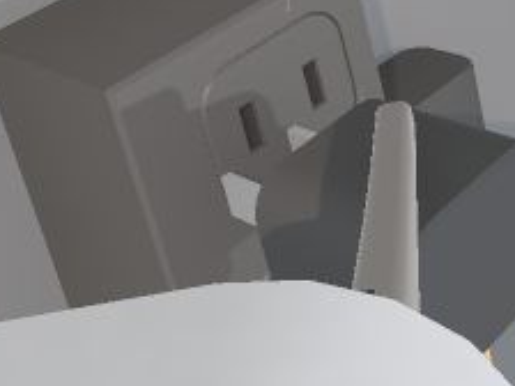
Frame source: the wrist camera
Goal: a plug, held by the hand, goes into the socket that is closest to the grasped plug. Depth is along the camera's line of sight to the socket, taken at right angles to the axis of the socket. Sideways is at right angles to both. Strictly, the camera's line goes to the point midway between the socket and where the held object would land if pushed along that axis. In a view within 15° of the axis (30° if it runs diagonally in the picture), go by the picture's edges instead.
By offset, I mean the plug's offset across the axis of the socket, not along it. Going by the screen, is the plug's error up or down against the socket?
The error is down on the screen.

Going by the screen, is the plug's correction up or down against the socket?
The correction is up on the screen.

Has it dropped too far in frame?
Yes

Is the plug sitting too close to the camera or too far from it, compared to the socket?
Too close
